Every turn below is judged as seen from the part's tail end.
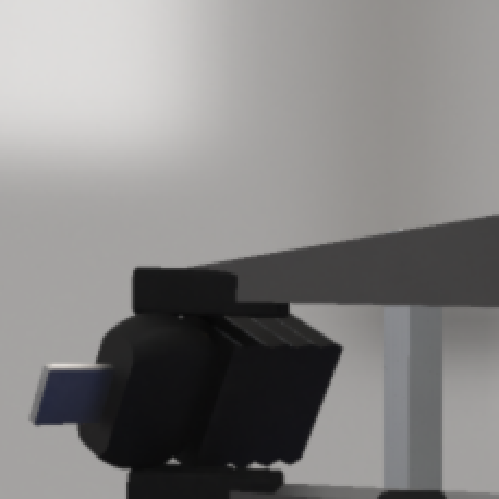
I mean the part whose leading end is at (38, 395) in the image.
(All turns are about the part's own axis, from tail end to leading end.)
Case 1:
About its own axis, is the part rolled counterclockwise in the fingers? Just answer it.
Yes
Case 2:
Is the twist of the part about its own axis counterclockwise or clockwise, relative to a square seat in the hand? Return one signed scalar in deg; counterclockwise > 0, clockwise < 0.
23.9
